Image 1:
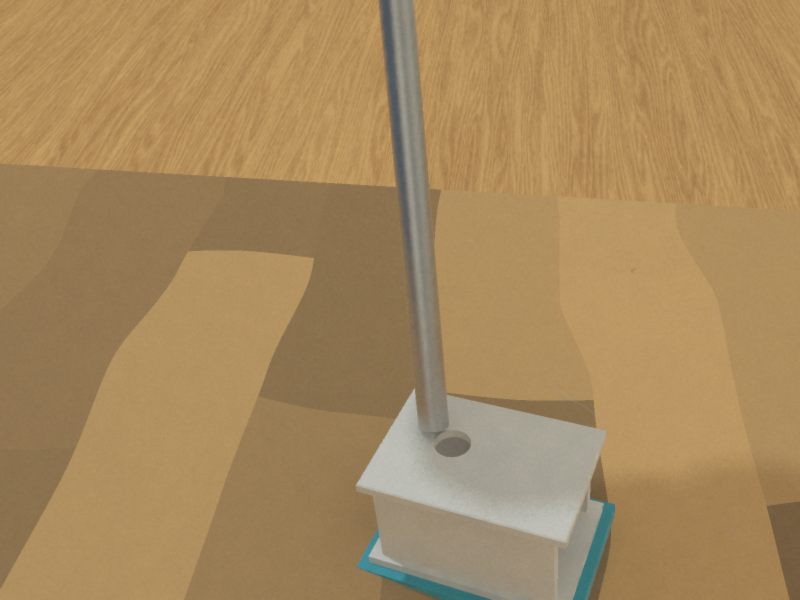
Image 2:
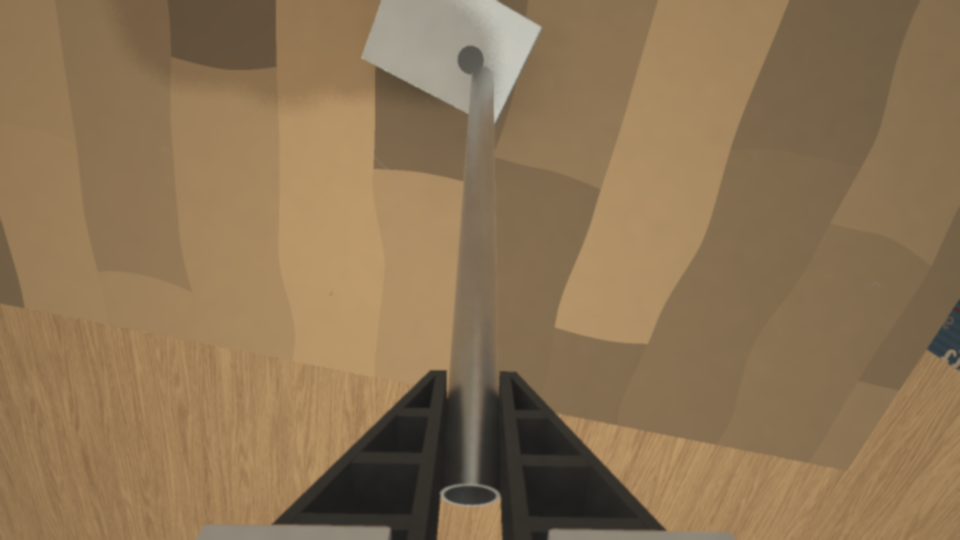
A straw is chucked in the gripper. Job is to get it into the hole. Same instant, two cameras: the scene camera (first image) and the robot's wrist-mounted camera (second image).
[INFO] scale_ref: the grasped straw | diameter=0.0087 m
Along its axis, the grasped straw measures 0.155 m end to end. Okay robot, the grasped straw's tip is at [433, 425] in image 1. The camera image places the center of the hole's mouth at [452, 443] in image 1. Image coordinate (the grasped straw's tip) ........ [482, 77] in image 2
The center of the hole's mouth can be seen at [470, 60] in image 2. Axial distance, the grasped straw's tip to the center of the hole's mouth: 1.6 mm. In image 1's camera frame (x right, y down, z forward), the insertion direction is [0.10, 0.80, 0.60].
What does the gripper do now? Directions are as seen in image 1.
Swing the straw's rear end 19 degrees closer to the camera, pivoting on its tip. Shift the straw 5 mm right and 6 mm closer to the camera. Then slide it straight in.
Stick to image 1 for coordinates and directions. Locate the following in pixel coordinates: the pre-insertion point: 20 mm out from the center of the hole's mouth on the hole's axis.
[447, 389]
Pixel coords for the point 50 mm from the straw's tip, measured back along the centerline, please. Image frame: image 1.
[418, 252]
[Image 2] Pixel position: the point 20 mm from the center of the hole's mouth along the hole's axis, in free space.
[469, 60]
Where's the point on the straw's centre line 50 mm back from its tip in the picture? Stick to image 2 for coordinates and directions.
[480, 140]
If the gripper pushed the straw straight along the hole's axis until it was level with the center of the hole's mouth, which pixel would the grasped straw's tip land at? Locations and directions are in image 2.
[482, 77]
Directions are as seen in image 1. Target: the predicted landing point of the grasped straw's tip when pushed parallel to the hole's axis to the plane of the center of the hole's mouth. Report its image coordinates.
[434, 429]
